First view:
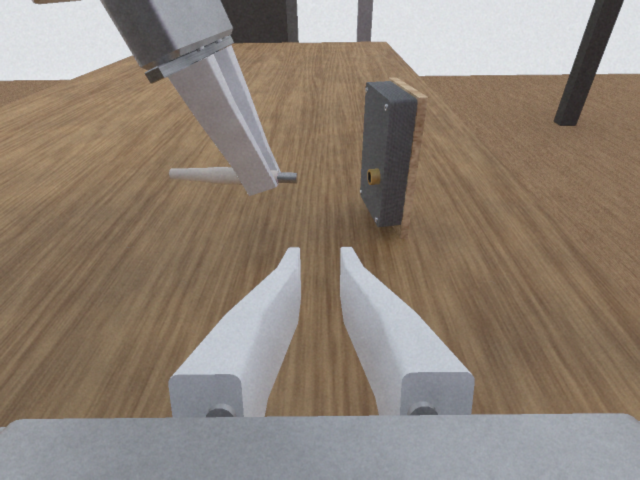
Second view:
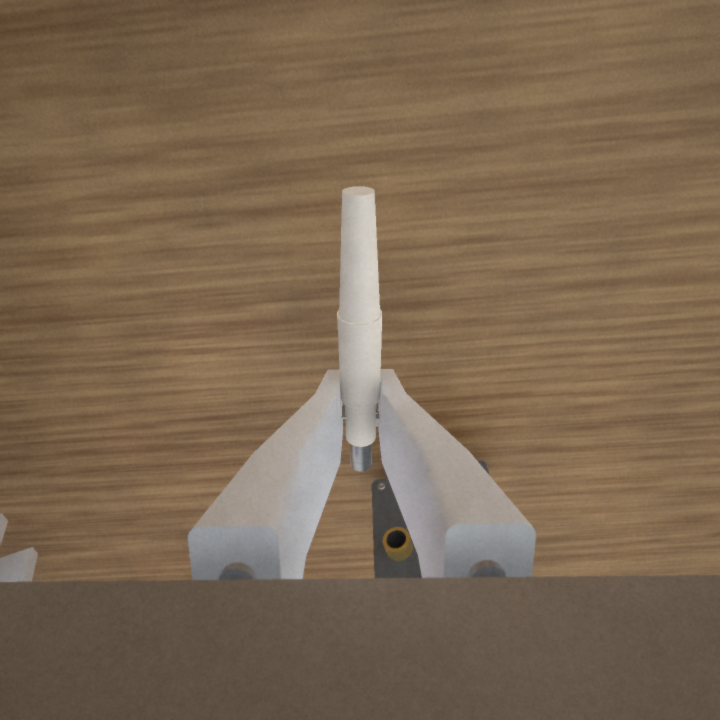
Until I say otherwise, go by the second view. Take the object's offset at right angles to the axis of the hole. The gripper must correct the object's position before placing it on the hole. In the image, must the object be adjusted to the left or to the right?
To the right

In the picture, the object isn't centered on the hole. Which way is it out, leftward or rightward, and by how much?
Leftward, 1.8 mm

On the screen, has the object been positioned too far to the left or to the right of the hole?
It has been positioned too far to the left.

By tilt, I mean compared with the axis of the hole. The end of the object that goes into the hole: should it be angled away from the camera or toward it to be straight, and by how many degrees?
Toward the camera, 4.5°

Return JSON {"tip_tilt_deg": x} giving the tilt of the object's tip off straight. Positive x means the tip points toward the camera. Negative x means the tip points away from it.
{"tip_tilt_deg": -4.5}

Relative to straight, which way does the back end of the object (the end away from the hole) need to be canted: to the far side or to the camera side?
Far side

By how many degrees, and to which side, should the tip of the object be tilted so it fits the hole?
14.4° to the right

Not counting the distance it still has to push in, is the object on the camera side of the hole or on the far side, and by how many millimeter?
On the camera side, 4.5 mm.
